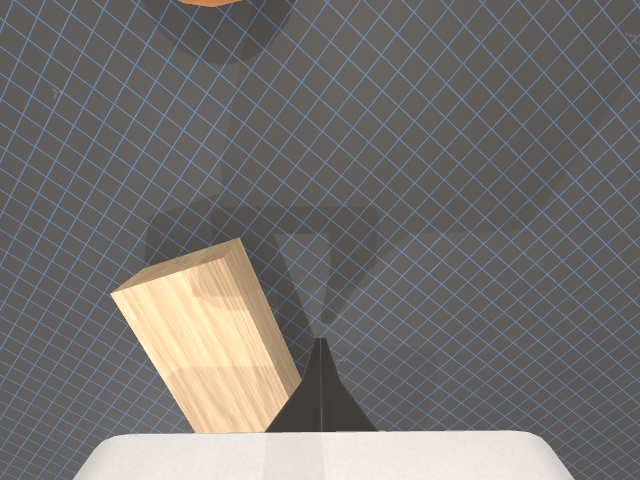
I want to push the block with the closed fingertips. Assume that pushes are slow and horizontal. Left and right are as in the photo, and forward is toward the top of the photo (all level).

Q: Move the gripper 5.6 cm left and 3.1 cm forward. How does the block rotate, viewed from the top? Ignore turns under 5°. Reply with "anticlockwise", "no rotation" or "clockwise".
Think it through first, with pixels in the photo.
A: The push goes from (320, 341) to (198, 283).
In the photo, it goes mostly left.
The center of mass is at (231, 365). Projected to the push's height, it's at (234, 358).
The push's line passes above the center of mass.
Pushing left, above the center of mass, turns it counterclockwise.
Answer: anticlockwise

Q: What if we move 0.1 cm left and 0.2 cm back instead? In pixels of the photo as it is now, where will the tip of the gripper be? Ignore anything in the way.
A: (317, 344)

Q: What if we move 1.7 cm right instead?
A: (355, 341)
